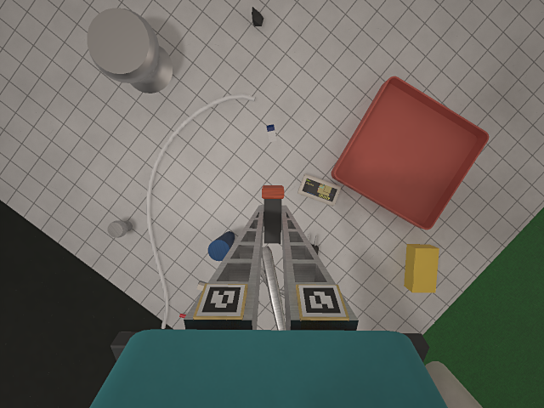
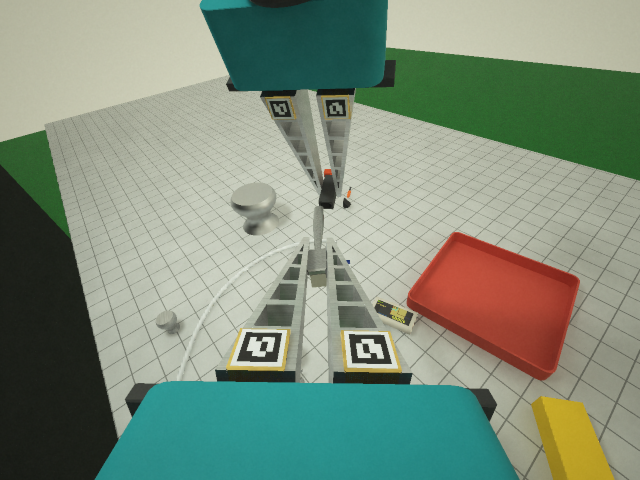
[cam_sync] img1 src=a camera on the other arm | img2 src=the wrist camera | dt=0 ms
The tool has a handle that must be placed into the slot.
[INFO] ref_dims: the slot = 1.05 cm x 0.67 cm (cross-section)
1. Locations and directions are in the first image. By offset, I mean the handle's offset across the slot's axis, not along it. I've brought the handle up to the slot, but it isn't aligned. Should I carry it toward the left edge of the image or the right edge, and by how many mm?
The right edge, 6 mm

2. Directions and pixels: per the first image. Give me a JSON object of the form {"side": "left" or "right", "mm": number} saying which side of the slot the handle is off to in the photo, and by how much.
{"side": "left", "mm": 6}

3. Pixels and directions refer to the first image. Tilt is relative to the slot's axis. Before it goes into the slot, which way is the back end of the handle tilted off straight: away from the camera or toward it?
The back end is tilted 29° toward the camera.

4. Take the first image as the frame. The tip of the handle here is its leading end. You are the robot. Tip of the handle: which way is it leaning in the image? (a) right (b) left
b

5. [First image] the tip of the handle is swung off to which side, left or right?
left

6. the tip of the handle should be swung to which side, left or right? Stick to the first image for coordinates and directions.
right
